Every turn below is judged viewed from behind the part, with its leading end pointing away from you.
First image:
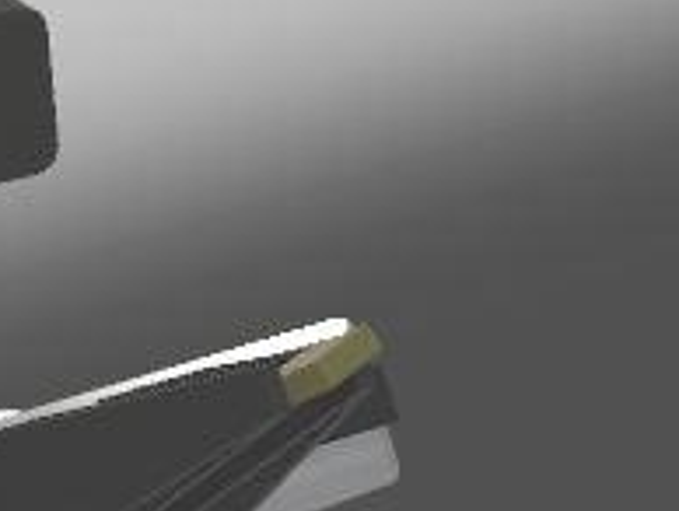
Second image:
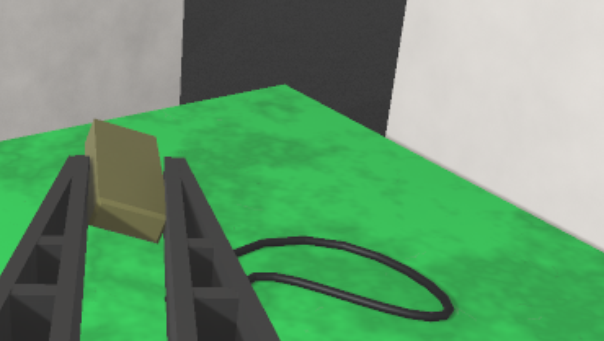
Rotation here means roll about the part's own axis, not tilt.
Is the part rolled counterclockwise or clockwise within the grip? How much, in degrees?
Clockwise, 19°
